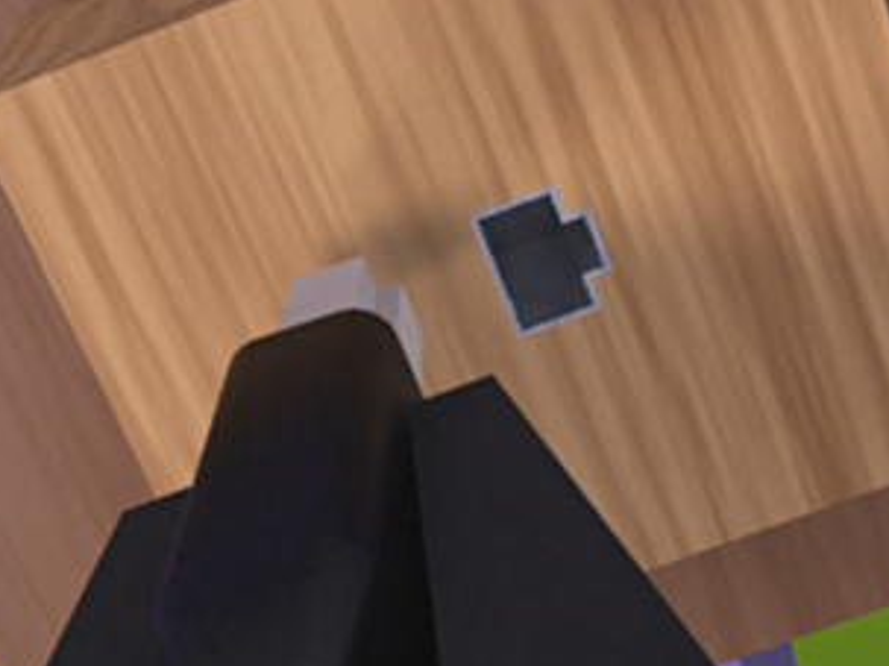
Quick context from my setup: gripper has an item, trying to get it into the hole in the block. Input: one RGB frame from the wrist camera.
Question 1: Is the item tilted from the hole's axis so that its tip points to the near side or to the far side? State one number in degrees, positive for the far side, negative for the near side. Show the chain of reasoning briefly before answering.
Tip at (352, 325)
30 mm back along its center line: (322, 542)
If it were straight, that would be at (374, 560)
The difference has a component of 26.0 px to the near side
At about 13.38 px/mm, that's 26.0 / 13.38 = 1.9 mm
Its tail end leans asin(1.9 / 30) = 4° that way, so its tip points to the far side
=> 4
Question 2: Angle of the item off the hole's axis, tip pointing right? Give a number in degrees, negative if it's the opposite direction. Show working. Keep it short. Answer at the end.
Tip at (352, 325)
30 mm back along its center line: (322, 542)
If it were straight, that would be at (374, 560)
The difference has a component of 45.8 px left
At about 15.29 px/mm, that's 45.8 / 15.29 = 3.0 mm
Its tail end leans asin(3.0 / 30) = 6° that way, so its tip points right
=> 6
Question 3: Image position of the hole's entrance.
(535, 262)
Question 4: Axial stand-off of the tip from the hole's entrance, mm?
7.1 mm
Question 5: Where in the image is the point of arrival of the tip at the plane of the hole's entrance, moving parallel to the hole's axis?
(348, 286)
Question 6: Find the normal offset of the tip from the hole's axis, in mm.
17.3 mm
